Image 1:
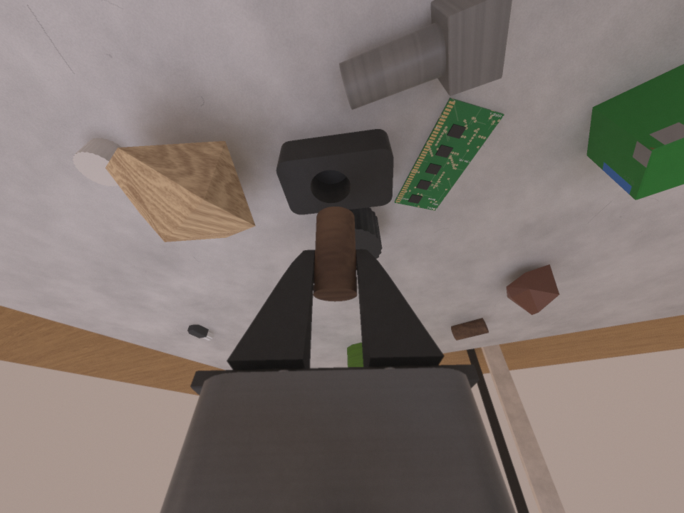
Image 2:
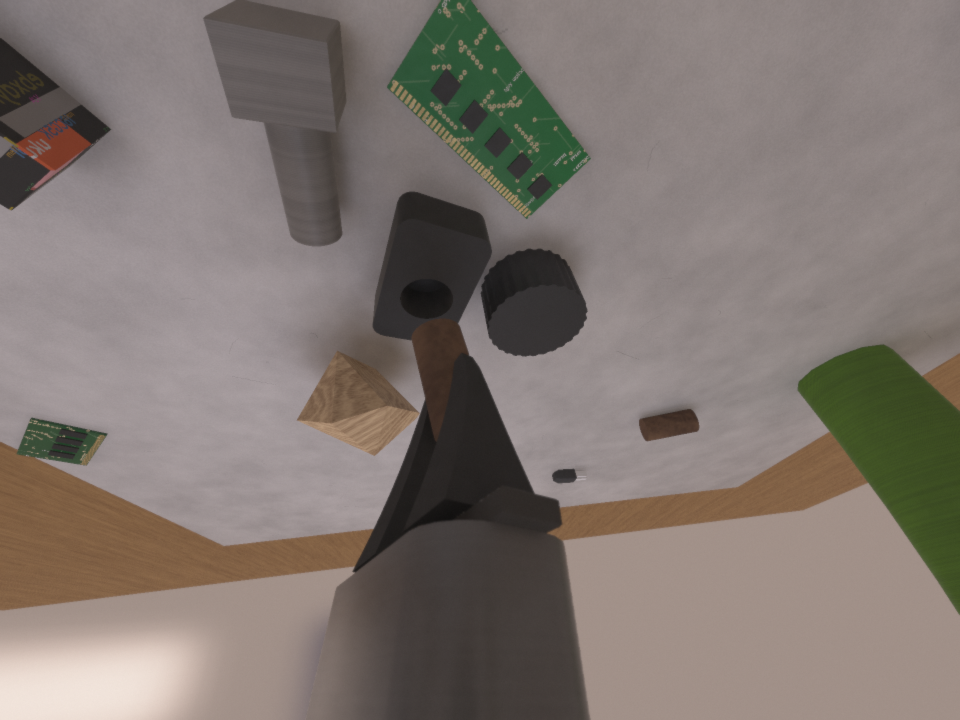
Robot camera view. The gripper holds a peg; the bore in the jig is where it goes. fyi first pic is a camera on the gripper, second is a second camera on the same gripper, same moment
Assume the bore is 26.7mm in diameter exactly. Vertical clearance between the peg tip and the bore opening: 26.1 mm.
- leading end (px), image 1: (335, 218)
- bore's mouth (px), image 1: (330, 187)
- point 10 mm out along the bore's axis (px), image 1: (330, 197)
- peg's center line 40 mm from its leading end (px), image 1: (335, 279)
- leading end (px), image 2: (436, 335)
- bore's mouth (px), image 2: (427, 299)
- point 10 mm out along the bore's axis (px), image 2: (427, 313)
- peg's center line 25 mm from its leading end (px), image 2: (449, 380)
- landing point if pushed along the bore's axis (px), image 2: (434, 297)
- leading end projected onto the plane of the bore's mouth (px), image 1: (335, 190)
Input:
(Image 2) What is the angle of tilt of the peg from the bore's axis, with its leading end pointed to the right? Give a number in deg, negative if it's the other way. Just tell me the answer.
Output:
-10
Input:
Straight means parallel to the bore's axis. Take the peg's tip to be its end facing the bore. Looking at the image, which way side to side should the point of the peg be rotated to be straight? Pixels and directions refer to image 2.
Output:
Right
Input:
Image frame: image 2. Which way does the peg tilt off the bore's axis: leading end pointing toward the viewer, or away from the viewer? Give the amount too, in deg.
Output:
toward, 6 degrees
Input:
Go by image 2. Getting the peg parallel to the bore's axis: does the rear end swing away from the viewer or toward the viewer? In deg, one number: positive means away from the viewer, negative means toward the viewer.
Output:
-6
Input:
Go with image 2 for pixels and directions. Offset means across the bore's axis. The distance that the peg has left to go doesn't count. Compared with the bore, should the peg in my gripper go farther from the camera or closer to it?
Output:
It should go farther from the camera.
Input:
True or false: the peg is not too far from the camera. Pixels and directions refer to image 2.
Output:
True
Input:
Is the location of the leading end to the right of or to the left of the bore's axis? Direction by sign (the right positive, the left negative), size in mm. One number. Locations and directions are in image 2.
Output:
3.7
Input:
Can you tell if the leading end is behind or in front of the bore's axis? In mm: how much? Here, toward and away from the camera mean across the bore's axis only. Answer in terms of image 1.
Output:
behind, 2.6 mm
